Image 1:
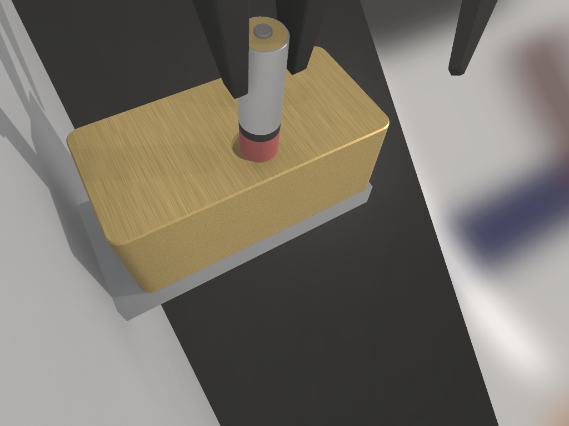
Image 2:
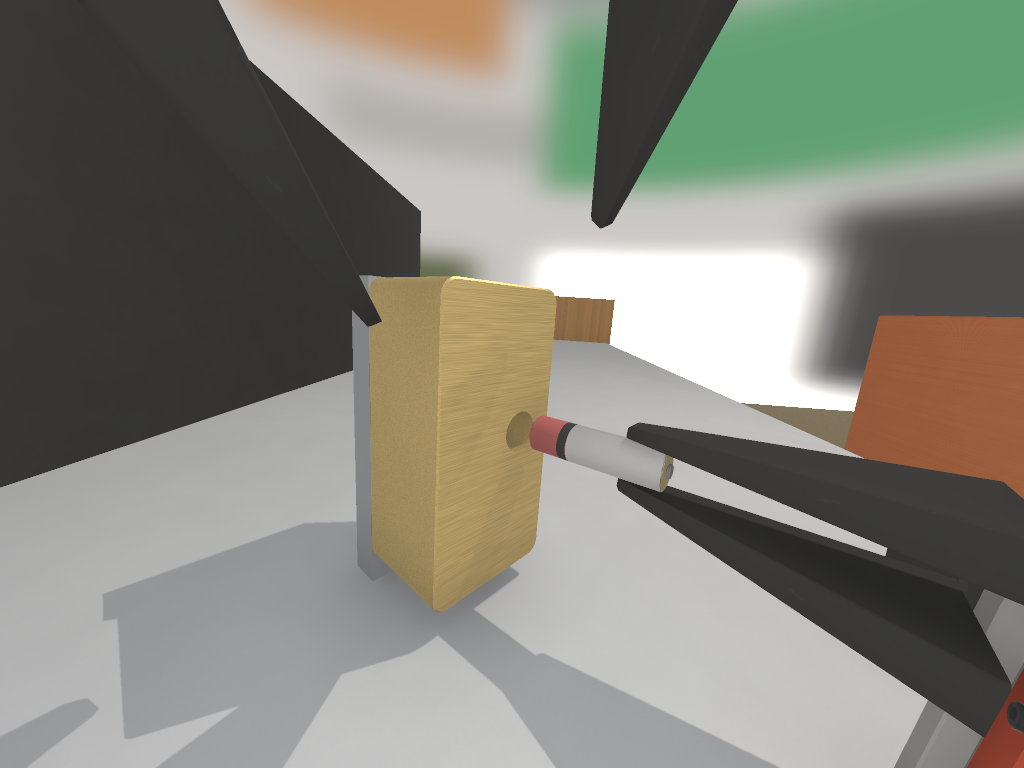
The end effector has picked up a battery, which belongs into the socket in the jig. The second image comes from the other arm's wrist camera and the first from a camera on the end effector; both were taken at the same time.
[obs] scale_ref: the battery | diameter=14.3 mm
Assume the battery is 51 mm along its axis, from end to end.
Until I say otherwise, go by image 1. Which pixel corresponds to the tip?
[258, 147]
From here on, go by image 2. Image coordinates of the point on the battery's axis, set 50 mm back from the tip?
[667, 470]
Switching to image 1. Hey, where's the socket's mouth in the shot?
[252, 144]
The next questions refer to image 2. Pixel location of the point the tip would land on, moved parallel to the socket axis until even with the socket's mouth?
[529, 429]
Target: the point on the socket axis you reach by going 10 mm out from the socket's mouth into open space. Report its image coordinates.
[539, 438]
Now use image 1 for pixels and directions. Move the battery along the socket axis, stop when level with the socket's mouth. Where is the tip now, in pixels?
[259, 155]
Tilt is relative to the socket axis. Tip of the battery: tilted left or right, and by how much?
Left by 2°
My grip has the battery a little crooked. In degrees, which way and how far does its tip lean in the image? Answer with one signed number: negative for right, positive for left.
2°
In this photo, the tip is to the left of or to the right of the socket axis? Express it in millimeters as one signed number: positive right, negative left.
+2.3
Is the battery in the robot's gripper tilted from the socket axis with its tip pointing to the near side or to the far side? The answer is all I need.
Far side
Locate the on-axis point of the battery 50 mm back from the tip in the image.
[263, 33]
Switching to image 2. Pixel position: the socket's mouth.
[520, 431]
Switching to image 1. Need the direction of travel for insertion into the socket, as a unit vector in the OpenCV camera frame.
[-0.03, 0.52, 0.85]
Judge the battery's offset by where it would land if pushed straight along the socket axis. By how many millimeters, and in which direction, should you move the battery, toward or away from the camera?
5.6 mm away from the camera
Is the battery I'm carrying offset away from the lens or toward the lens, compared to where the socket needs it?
It's offset toward the lens.
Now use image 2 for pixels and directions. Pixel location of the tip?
[538, 432]
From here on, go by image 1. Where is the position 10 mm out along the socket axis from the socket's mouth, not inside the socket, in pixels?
[251, 126]
